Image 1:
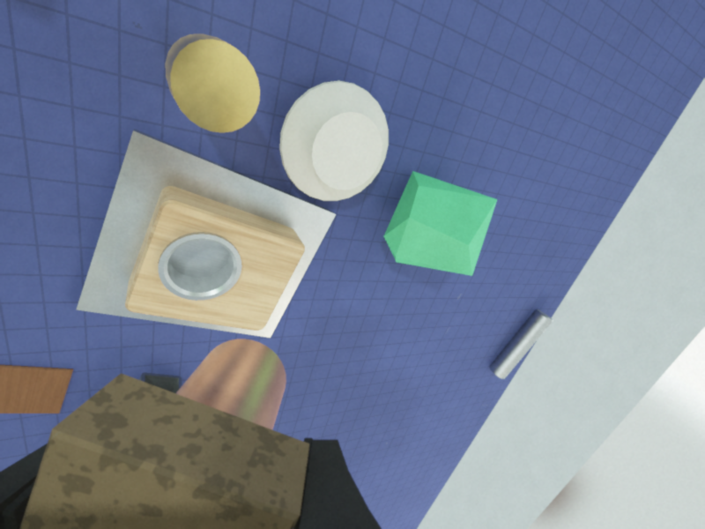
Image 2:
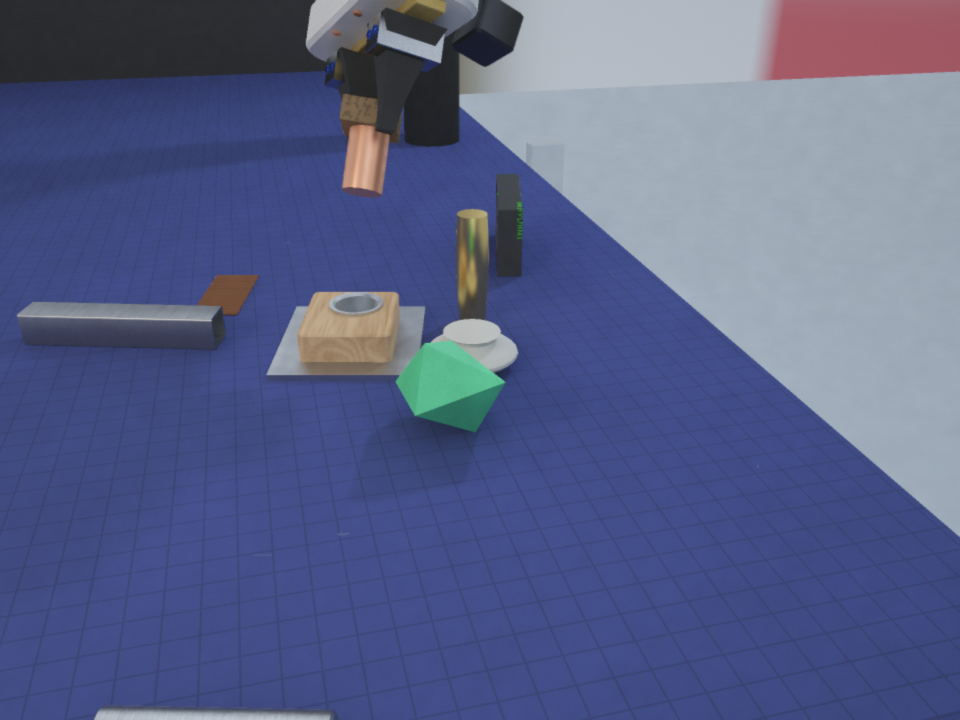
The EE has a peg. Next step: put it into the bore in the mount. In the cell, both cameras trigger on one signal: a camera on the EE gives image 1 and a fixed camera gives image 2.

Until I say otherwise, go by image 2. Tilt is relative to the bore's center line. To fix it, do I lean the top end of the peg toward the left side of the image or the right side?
Left side

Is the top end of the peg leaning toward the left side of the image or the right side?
Right side

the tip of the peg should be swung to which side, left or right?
right

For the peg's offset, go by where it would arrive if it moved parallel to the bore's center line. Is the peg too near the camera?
Yes

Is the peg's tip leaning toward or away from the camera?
It's leaning toward the camera.

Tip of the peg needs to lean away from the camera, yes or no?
Yes

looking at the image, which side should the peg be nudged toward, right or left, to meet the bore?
left

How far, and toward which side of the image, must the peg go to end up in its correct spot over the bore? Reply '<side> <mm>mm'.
left 7mm
